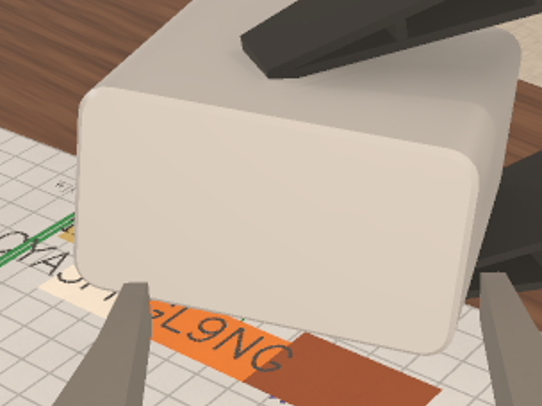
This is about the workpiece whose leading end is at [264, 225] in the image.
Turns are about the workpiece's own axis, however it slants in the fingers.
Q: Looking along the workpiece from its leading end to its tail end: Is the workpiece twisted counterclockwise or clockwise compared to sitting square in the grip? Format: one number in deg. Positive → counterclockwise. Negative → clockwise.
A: -11

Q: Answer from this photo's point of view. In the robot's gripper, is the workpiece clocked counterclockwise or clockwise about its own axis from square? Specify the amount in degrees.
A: Clockwise, 11°

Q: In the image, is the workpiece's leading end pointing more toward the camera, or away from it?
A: Toward
